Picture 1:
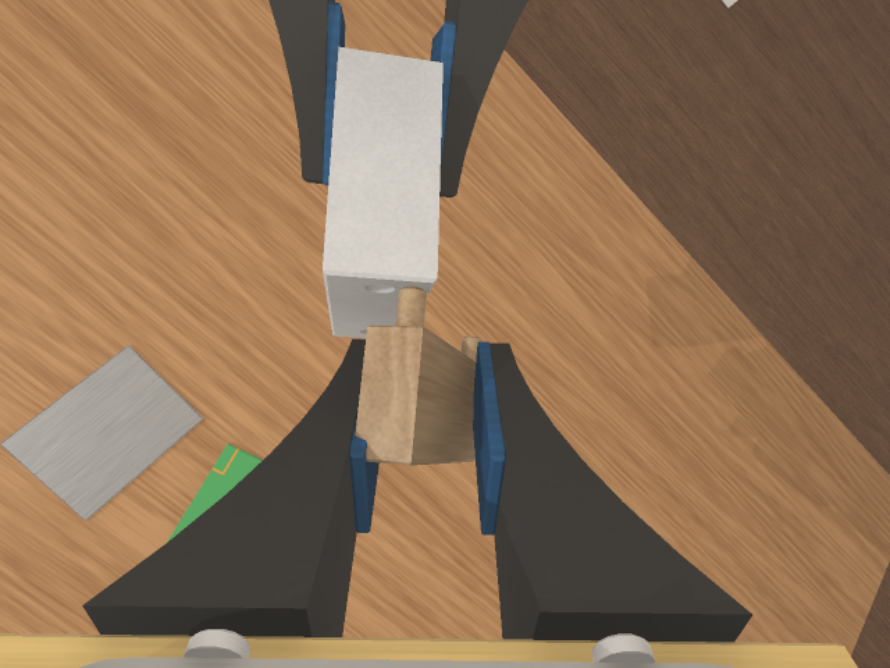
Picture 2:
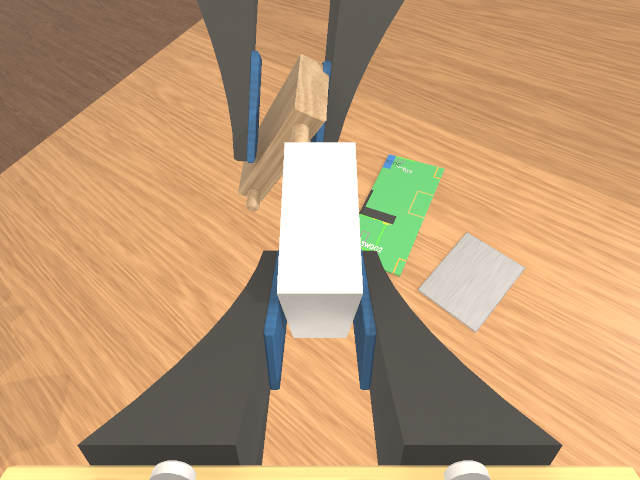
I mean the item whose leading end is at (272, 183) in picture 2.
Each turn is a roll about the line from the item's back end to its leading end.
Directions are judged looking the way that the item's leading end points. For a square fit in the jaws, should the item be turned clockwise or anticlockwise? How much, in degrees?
19.8 degrees clockwise
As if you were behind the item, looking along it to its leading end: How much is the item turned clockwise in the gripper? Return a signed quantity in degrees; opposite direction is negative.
-19.8
